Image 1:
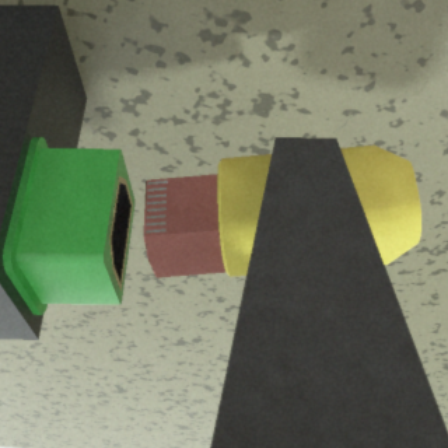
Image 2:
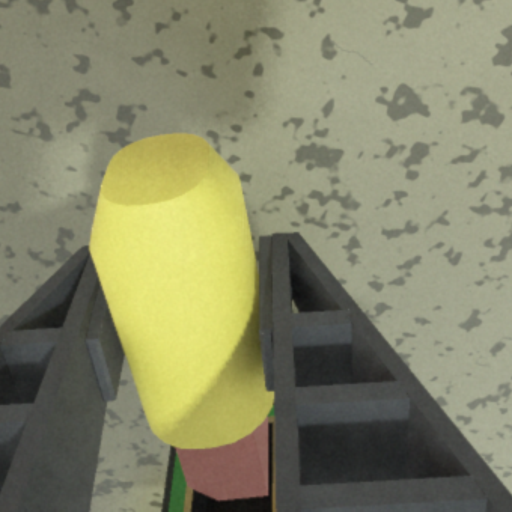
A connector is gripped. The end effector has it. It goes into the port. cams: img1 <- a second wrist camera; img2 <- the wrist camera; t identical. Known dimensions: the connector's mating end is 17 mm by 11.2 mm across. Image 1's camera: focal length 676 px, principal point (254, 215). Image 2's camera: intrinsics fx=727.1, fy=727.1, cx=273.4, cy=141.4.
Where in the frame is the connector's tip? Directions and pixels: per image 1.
(150, 223)

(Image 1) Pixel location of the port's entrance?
(120, 227)

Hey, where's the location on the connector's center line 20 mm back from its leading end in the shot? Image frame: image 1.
(258, 214)

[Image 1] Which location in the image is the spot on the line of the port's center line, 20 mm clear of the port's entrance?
(228, 228)

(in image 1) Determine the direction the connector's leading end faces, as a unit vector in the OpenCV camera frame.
[-1.00, 0.08, 0.04]

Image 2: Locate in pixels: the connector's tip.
(229, 447)

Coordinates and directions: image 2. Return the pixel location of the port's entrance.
(233, 474)

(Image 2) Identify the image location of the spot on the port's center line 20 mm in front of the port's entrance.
(219, 386)

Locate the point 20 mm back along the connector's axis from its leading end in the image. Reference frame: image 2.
(203, 347)

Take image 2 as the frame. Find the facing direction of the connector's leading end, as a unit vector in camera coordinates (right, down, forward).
[0.14, 0.86, 0.49]

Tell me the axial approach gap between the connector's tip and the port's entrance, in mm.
5

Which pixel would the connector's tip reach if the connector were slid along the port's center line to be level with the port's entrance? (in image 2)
(233, 469)

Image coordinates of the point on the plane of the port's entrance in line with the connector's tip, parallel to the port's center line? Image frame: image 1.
(121, 223)

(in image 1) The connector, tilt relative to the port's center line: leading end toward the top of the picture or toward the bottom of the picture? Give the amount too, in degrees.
5° down

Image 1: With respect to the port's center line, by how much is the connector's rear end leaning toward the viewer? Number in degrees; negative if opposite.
+2

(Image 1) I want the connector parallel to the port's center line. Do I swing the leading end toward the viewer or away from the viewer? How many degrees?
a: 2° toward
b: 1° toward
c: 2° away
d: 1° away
a

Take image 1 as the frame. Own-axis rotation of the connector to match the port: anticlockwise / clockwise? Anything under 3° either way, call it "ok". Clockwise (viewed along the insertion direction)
ok

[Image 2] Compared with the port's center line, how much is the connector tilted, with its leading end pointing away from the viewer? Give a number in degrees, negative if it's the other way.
-4

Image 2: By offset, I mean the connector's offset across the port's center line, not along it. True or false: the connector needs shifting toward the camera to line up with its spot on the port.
True
